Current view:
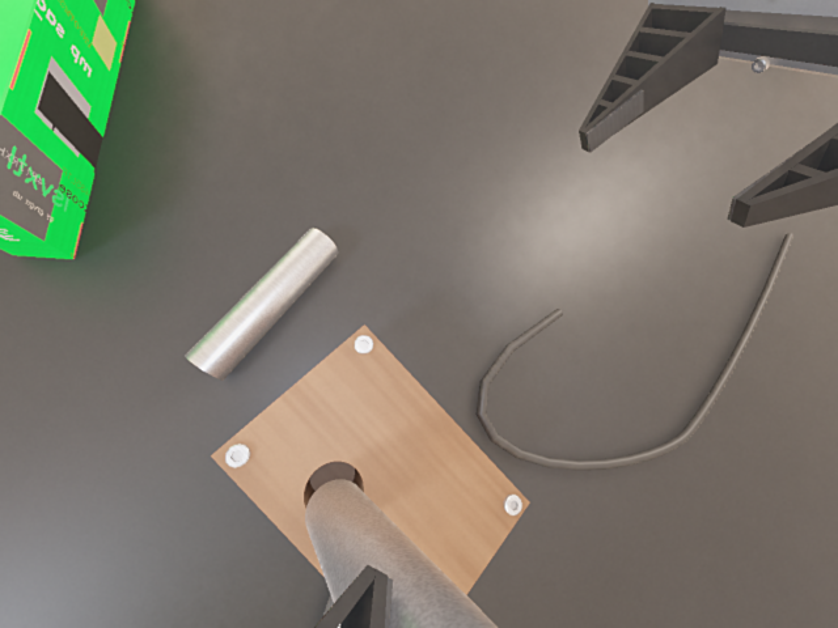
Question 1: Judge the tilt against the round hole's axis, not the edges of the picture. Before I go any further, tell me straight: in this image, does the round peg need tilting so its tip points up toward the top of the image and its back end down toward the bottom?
No
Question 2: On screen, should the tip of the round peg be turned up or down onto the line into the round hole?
down
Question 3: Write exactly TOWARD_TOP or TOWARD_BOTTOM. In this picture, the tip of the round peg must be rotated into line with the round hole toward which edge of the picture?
TOWARD_BOTTOM
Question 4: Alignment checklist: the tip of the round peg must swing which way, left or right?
right
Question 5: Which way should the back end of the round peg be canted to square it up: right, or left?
It should be canted left.
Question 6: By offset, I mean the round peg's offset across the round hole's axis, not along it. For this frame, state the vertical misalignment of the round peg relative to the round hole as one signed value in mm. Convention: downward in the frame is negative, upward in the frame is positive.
-4.2 mm
